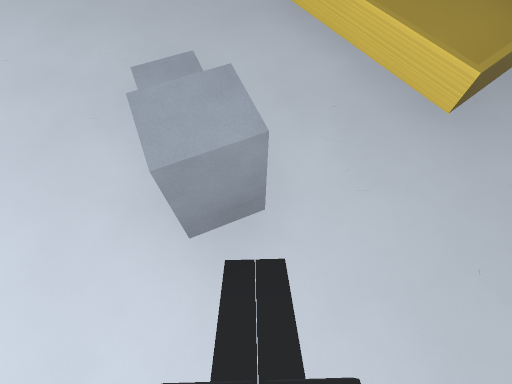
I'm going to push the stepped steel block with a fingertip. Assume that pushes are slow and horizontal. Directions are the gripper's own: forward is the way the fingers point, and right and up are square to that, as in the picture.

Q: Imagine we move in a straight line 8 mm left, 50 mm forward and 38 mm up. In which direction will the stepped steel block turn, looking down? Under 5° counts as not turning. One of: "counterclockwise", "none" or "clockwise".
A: counterclockwise

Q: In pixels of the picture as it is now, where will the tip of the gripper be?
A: [234, 135]

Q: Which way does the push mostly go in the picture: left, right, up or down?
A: up

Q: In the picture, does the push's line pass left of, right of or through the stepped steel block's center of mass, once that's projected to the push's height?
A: Right of it
